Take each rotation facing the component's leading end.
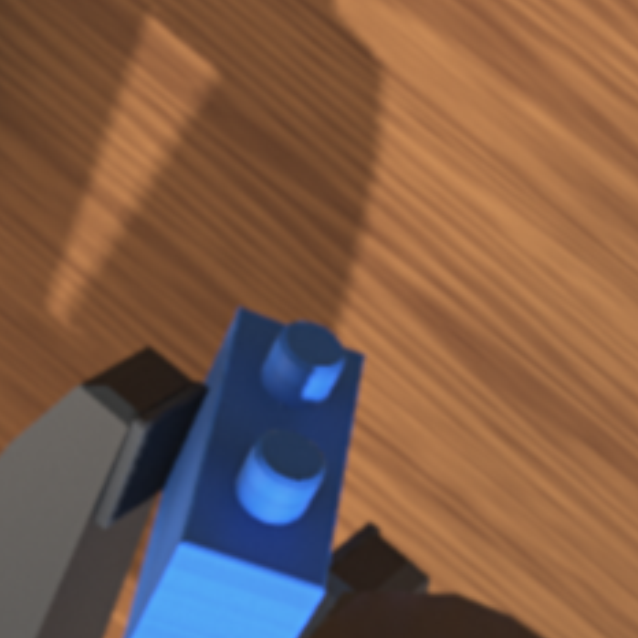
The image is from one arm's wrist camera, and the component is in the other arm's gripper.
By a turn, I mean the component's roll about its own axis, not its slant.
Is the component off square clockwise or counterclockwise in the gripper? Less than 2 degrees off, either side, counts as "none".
counterclockwise
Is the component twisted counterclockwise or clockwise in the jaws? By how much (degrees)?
counterclockwise, 30 degrees
